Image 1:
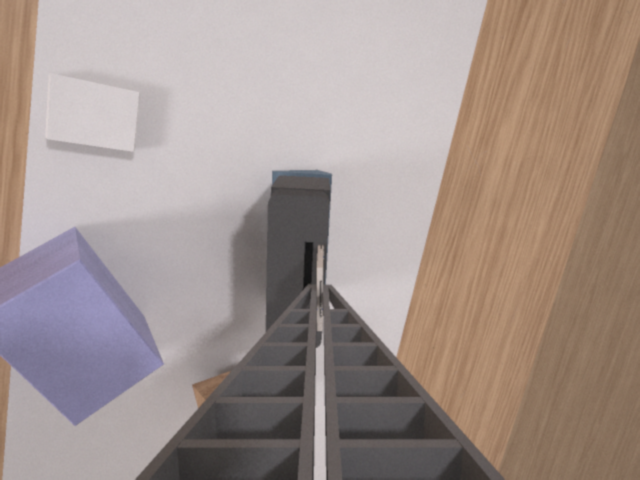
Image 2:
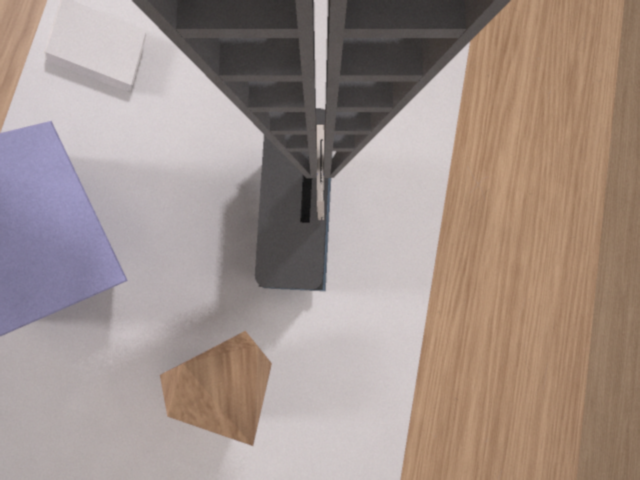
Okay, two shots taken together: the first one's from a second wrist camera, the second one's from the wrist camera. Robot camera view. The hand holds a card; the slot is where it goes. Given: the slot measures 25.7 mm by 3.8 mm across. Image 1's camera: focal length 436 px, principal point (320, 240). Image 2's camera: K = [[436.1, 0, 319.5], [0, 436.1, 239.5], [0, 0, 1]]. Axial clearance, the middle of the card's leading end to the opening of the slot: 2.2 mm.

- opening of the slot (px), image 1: (307, 270)
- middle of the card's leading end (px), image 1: (320, 272)
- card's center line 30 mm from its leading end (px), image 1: (319, 298)
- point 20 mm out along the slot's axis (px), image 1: (306, 288)
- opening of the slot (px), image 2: (306, 189)
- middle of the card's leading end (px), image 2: (321, 188)
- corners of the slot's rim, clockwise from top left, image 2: (303, 156), (313, 156), (309, 223), (299, 222)
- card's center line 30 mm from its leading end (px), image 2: (320, 164)
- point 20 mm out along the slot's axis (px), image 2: (304, 177)
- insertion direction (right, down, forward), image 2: [0.00, 0.09, 1.00]
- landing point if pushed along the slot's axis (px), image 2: (321, 190)
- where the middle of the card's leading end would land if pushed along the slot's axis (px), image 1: (320, 270)

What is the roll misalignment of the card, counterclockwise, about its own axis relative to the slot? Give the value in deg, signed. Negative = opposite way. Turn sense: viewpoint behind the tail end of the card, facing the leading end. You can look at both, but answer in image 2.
3

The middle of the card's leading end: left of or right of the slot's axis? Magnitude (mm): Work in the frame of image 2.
right, 6 mm

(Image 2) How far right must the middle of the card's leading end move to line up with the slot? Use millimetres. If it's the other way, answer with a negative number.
-6

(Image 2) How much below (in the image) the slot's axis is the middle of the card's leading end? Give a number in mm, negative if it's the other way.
0

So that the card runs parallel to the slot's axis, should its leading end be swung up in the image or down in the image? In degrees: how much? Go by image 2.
up, 3°

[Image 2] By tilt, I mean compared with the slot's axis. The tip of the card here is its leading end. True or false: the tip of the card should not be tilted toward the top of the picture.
False
